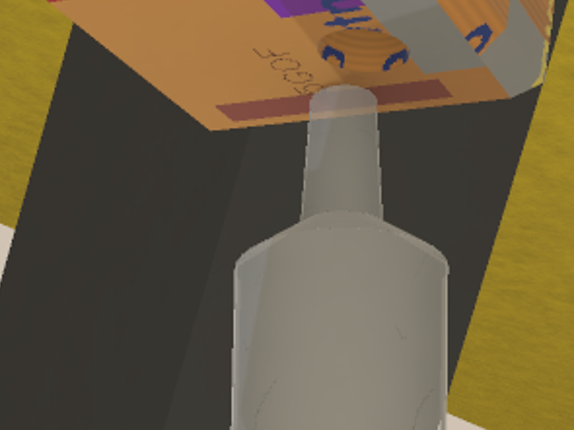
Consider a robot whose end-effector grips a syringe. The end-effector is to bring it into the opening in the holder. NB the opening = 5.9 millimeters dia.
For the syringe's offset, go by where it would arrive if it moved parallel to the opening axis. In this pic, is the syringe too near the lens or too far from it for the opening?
Too far

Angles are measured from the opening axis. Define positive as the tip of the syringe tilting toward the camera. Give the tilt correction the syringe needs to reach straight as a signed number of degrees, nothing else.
5

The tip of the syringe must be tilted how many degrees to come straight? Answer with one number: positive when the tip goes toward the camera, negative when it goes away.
+5°

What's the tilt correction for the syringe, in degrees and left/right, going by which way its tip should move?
6° right

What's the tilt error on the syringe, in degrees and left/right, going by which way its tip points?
6° left
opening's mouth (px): (363, 51)
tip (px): (343, 101)
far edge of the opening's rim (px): (360, 71)
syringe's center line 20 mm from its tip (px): (338, 388)
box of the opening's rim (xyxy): [316, 29, 409, 71]
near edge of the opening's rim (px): (366, 29)
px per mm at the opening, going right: 15.9
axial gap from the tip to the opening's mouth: 0.4 mm
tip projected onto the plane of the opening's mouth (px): (344, 95)
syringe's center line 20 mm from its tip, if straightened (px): (306, 393)
